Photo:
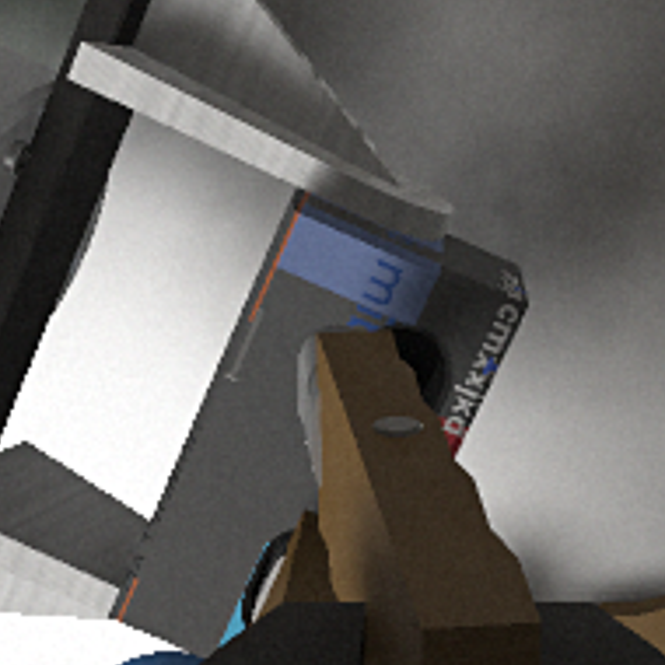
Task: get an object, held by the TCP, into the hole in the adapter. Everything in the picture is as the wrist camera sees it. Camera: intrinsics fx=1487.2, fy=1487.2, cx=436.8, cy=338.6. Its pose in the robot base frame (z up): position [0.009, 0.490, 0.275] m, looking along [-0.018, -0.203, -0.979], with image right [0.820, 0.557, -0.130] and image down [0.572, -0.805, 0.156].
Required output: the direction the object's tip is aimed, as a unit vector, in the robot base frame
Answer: [-0.29, -0.09, -0.95]
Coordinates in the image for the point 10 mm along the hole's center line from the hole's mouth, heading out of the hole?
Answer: (390, 416)
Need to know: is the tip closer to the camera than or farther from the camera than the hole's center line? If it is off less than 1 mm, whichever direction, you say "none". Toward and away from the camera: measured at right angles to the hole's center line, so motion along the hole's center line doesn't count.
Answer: closer
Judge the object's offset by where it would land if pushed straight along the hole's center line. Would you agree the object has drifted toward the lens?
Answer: Yes
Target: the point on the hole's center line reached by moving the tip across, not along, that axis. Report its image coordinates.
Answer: (390, 415)
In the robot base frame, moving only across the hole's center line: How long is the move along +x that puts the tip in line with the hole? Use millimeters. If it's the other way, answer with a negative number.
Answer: 7.4
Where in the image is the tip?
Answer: (337, 383)
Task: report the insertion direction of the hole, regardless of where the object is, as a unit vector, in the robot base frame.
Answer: [-0.16, 0.00, -0.99]
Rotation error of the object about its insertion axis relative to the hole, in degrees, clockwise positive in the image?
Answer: -24
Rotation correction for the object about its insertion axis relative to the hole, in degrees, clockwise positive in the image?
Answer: +24
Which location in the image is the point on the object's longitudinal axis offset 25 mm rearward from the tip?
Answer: (361, 449)
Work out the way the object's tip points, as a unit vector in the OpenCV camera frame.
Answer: [-0.16, -0.25, 0.96]
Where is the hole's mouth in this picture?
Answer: (392, 393)
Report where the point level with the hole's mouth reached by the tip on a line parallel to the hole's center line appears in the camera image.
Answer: (342, 362)
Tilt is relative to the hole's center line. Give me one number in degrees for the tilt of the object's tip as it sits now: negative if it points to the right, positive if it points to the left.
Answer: +9°
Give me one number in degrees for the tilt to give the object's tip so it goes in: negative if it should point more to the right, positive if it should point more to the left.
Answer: -9°
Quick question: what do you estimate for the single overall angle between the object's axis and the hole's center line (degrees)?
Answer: 9
